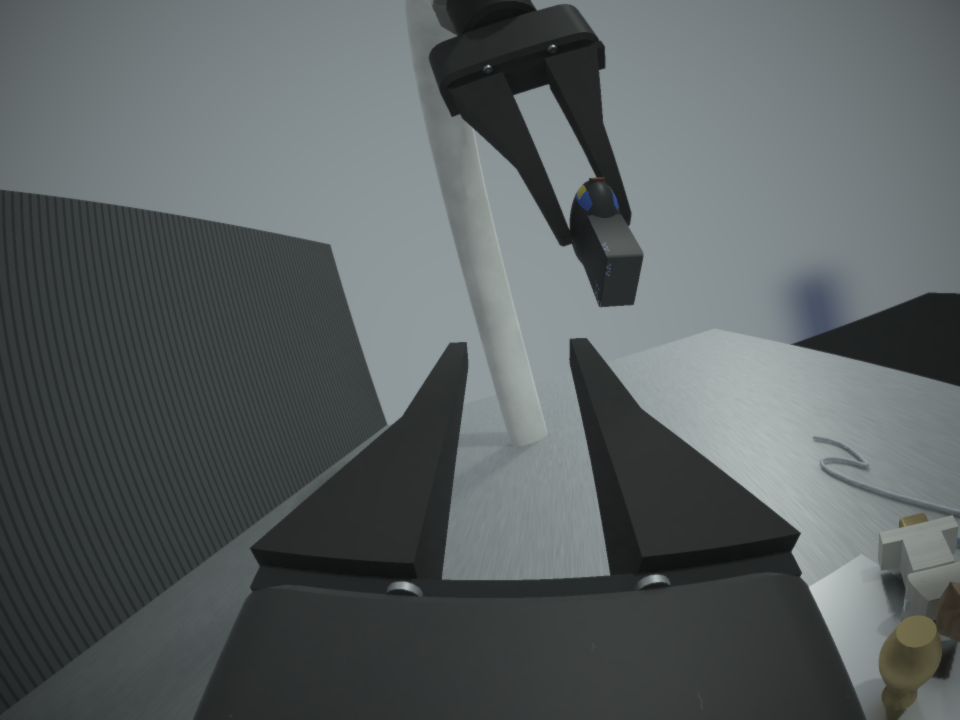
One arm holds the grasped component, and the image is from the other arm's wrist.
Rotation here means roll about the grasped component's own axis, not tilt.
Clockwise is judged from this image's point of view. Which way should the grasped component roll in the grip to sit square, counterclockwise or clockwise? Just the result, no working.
counterclockwise
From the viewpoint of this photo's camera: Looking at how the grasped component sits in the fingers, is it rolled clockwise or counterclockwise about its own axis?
clockwise
